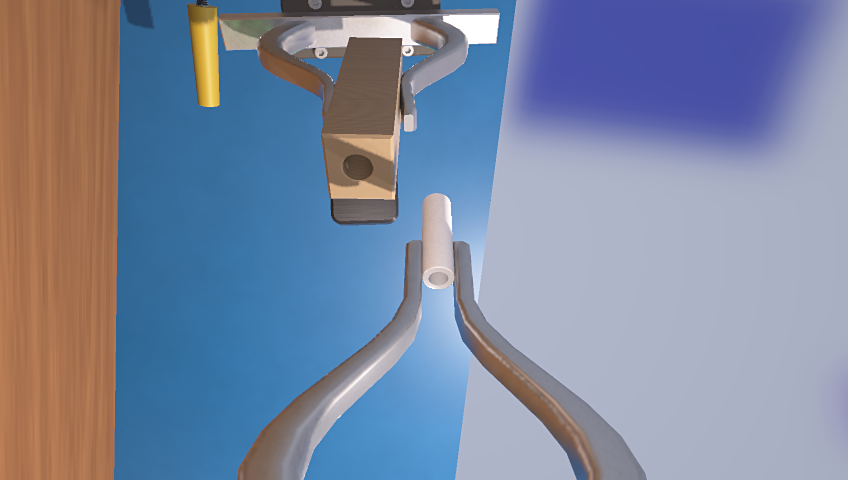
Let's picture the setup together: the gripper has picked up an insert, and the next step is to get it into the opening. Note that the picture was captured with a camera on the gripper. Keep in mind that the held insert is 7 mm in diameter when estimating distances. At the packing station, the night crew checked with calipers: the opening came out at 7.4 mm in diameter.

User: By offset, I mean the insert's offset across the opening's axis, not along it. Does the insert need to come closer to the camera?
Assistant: Yes.

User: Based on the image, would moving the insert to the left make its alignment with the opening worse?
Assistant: No

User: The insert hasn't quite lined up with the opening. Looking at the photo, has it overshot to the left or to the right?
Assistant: It has overshot to the right.
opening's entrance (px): (357, 168)
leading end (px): (436, 204)
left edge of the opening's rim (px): (342, 167)
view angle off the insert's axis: 38.1 degrees
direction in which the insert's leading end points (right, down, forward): [0.00, -0.68, 0.74]
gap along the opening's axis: 3 mm
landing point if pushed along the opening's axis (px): (436, 197)
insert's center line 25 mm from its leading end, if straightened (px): (438, 277)
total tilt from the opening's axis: 0.2 degrees
